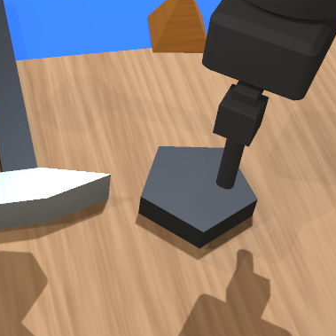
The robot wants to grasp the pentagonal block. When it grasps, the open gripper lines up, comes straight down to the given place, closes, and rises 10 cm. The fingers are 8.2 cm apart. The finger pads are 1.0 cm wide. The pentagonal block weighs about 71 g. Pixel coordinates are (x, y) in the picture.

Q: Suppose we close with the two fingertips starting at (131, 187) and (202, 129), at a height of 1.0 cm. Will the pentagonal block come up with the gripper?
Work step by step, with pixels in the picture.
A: Way in: clear.
The fingers overlap it by 0.9 cm from their tips.
They meet a corner or a slope.
That's too steep for friction to hold.
Answer: No.
